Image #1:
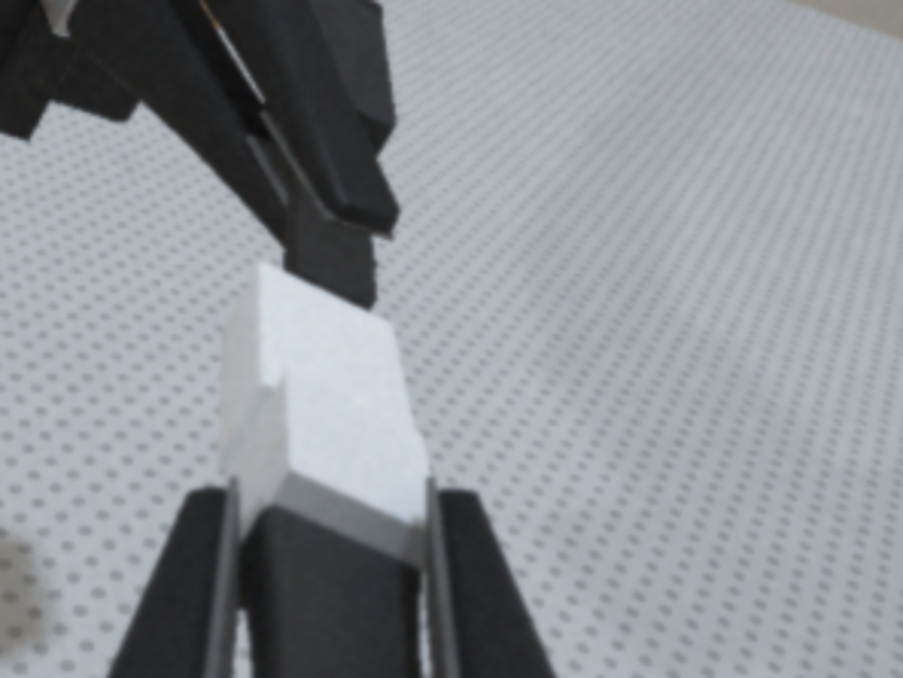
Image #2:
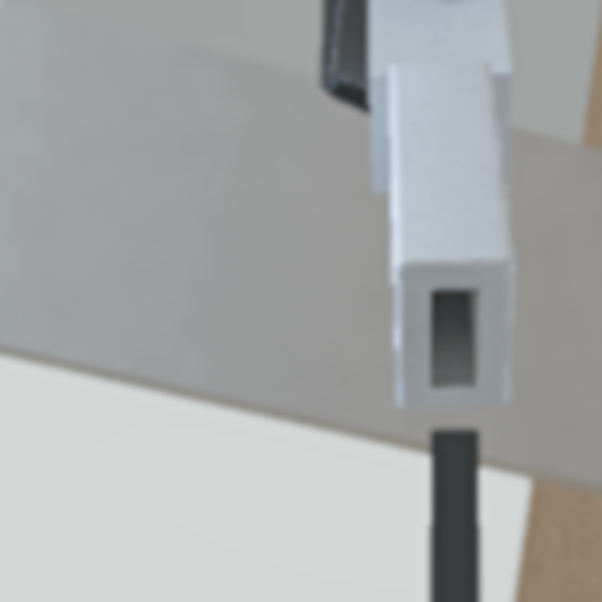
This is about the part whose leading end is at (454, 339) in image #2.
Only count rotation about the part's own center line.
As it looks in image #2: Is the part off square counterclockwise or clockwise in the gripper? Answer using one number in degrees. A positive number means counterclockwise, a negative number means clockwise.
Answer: 28.4
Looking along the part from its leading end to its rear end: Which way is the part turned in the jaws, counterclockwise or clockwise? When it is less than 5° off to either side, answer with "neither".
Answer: counterclockwise
